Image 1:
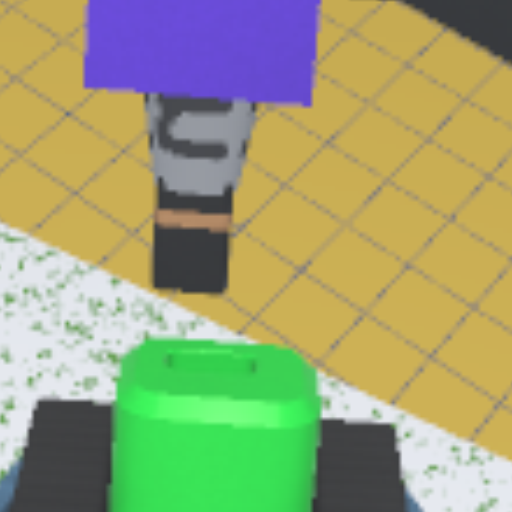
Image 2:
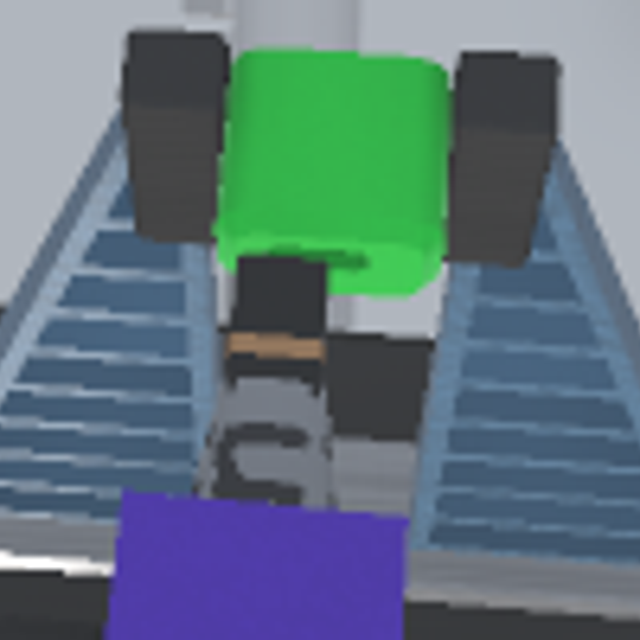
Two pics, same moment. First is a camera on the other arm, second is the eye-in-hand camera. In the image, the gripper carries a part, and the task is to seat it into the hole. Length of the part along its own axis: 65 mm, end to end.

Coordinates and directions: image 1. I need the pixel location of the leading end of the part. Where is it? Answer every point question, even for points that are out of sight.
[188, 286]

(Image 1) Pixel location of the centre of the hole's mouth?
[211, 361]

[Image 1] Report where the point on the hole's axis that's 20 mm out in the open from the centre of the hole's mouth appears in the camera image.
[225, 156]

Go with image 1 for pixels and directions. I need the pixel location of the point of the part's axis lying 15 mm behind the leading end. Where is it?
[198, 137]

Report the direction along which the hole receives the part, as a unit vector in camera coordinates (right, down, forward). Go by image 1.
[-0.06, 0.97, 0.25]

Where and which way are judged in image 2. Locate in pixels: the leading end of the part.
[283, 263]

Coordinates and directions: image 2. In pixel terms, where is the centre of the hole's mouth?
[317, 260]

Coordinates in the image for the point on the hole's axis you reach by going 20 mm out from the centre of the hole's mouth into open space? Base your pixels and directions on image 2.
[300, 500]

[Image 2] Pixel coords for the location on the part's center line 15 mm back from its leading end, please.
[267, 449]

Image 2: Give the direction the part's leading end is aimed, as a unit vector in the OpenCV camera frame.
[0.09, -0.88, 0.47]

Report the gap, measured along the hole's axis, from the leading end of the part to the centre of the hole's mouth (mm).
3.8 mm

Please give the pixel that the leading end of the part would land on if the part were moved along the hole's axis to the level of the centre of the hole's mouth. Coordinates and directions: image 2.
[286, 218]

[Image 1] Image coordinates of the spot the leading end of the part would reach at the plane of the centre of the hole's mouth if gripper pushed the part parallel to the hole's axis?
[186, 322]

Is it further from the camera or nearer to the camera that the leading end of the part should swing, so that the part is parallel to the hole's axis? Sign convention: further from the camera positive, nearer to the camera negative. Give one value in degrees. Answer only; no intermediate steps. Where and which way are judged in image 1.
0

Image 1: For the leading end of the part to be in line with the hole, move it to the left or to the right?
right

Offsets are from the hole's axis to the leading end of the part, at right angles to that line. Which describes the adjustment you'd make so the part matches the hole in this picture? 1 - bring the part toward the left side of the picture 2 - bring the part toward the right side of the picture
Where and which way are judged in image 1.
2

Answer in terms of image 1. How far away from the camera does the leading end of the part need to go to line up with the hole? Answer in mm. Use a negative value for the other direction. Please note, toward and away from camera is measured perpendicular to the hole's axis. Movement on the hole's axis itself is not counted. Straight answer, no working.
-7.5

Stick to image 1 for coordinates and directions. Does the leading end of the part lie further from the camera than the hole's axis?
yes

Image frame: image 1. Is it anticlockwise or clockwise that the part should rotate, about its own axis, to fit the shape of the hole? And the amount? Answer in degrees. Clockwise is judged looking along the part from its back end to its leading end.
Unclear from this view: probably between 18° clockwise and 11° anticlockwise. A closer look or another angle would help.

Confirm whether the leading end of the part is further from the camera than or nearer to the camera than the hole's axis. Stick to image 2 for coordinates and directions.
nearer
